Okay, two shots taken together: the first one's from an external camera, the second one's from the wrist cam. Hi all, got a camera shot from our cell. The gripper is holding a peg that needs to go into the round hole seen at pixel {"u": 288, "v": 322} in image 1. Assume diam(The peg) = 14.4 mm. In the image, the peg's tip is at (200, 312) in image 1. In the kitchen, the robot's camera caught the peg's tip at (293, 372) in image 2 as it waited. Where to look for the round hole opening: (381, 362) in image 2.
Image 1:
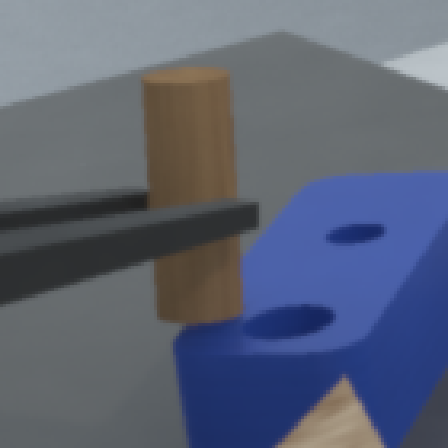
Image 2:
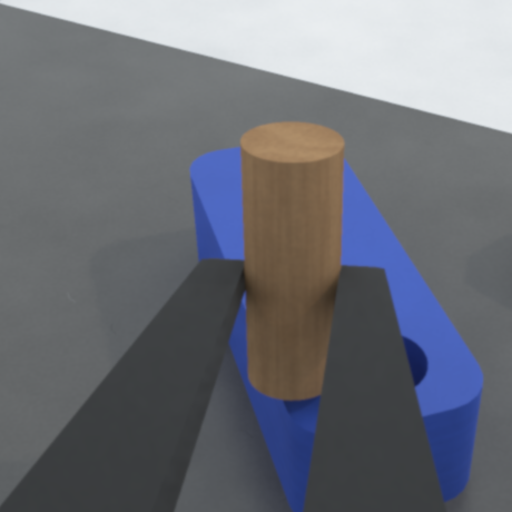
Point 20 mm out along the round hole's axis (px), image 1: (272, 207)
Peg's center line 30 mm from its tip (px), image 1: (189, 134)
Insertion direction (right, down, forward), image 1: [0.11, 0.96, 0.26]
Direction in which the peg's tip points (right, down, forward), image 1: [0.04, 0.99, 0.16]
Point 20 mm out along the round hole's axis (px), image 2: (386, 267)
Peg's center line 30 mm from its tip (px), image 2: (292, 204)
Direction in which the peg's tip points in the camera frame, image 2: [-0.05, 0.86, 0.51]
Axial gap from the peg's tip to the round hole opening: 2.1 mm
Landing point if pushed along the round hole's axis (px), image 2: (293, 381)
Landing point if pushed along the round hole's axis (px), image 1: (202, 324)
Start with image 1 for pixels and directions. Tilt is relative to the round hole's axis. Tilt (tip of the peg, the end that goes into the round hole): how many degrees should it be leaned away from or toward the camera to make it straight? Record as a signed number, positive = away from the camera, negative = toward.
5°
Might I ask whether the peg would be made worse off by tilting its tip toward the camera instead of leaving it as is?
Yes
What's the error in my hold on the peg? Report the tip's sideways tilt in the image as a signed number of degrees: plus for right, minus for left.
-5°
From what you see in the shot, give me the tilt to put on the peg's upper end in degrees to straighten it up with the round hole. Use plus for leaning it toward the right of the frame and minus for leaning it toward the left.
-5°
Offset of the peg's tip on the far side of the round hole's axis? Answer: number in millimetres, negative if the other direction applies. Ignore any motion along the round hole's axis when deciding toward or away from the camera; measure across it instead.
5.6
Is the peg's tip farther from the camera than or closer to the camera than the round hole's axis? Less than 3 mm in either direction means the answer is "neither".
Farther
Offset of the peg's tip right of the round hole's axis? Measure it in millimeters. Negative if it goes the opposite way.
-14.0
